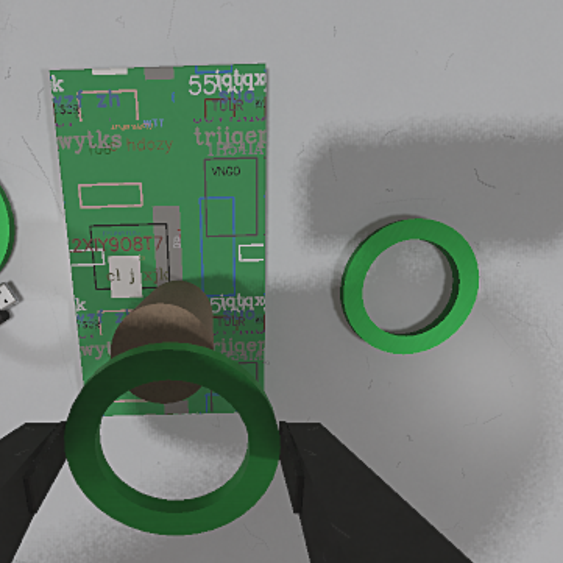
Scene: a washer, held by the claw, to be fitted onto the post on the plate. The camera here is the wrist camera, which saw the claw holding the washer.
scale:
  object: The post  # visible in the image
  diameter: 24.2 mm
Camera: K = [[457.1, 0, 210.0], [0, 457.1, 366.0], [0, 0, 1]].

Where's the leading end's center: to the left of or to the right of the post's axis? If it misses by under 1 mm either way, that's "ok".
right
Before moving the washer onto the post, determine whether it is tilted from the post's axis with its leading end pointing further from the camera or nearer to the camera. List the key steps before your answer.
Leading end at (174, 439)
10 mm back along its center line: (170, 464)
If it were straight, that would be at (170, 460)
The difference has a component of 4.4 px further from the camera
At about 4.35 px/mm, that's 4.4 / 4.35 = 1.0 mm
Its tail end leans asin(1.0 / 10) = 6° that way, so its leading end points nearer to the camera
=> nearer
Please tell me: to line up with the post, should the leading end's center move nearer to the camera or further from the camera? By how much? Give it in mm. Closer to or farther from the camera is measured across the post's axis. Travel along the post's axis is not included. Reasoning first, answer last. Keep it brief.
Leading end at (174, 439), post at (162, 355)
Gap along the axis ≈ 7.4 mm
Pushed straight on, it lands at (176, 426)
Its miss has a component of 65.4 px further from the camera
Scale that way ≈ 3.95 px/mm
Offset = 65.4 / 3.95 = 16.6 mm
=> nearer, 16.6 mm
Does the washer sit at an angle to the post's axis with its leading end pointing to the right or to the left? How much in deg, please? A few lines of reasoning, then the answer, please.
Leading end at (174, 439)
10 mm back along its center line: (170, 464)
If it were straight, that would be at (170, 460)
The difference has a component of 1.4 px to the right
At about 4.81 px/mm, that's 1.4 / 4.81 = 0.3 mm
Its tail end leans asin(0.3 / 10) = 2° that way, so its leading end points to the left
=> left, 2°
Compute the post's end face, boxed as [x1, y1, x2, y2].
[110, 303, 213, 403]
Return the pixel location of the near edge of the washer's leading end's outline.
(200, 345)
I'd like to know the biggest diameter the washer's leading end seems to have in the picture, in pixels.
206 px
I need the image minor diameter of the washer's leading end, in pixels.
179 px
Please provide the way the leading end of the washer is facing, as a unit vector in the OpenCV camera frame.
[0.00, -0.37, 0.93]
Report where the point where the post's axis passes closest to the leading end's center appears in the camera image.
(158, 363)
